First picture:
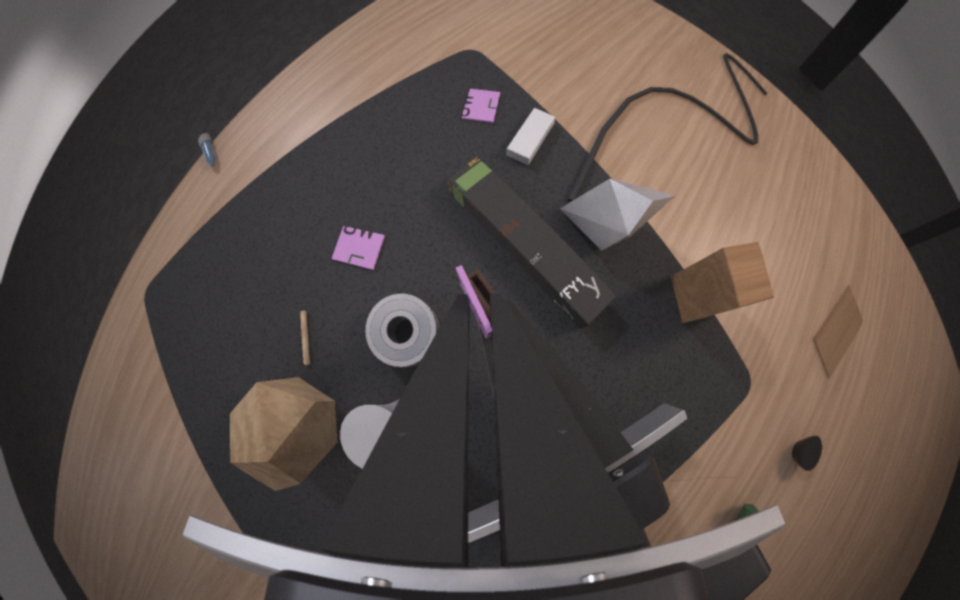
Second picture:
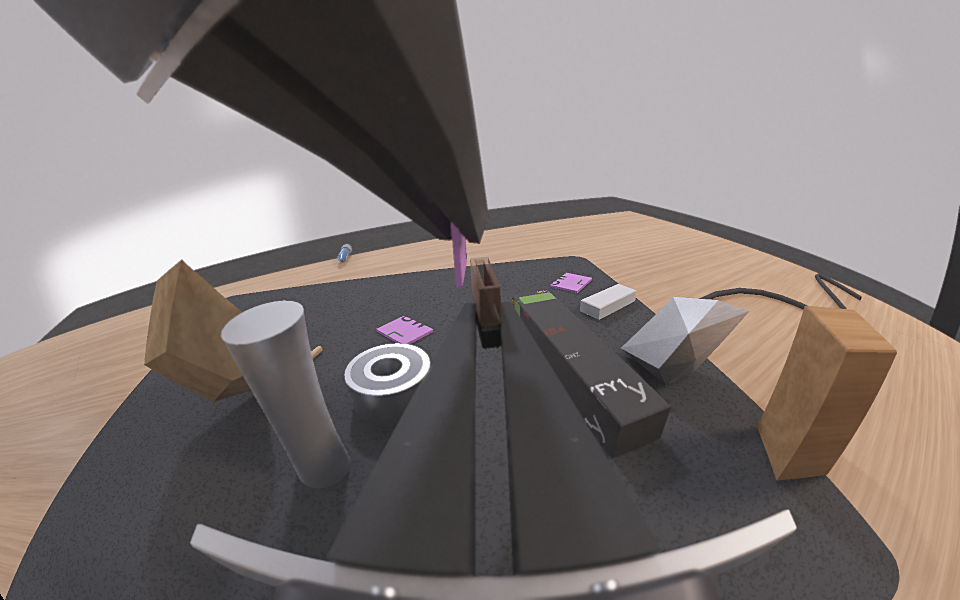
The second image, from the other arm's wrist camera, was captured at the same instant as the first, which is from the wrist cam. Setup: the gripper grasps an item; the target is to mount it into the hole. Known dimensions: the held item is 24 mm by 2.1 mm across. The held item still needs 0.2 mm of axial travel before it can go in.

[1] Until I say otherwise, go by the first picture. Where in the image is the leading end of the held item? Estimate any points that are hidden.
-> [475, 311]
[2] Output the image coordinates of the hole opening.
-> [490, 300]
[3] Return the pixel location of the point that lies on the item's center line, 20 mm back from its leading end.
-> [474, 304]
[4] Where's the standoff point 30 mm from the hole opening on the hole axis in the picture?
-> [493, 286]
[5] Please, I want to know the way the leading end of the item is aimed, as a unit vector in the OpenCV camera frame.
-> [-0.02, 0.17, 0.99]
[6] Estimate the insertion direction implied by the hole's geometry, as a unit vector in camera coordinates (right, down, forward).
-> [-0.02, 0.17, 0.98]
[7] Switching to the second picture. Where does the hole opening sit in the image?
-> [483, 271]
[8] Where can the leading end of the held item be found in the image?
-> [462, 272]
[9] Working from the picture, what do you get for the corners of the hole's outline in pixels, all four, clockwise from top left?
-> [475, 259], [483, 258], [493, 285], [484, 285]
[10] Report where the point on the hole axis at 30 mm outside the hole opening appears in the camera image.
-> [479, 185]
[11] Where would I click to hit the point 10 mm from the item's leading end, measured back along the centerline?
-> [460, 245]
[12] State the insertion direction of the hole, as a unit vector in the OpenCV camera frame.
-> [0.04, 0.90, 0.44]
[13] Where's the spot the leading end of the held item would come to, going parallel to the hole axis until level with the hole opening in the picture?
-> [462, 273]
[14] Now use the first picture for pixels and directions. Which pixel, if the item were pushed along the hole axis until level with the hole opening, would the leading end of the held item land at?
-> [475, 311]
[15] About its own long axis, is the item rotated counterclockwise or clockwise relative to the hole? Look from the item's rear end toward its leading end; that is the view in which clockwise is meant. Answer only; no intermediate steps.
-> clockwise
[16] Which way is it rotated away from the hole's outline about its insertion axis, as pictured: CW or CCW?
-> CW
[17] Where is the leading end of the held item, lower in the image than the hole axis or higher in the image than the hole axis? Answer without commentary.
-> lower
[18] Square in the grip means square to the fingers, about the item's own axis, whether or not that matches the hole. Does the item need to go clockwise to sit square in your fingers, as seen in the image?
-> Yes
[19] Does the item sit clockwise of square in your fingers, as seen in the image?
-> No
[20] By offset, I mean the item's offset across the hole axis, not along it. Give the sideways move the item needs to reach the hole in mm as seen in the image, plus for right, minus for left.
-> +6 mm
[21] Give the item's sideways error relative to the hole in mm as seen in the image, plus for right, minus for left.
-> -6 mm
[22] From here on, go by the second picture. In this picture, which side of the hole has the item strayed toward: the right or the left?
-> It has strayed toward the left.
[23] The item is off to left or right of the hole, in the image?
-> Left
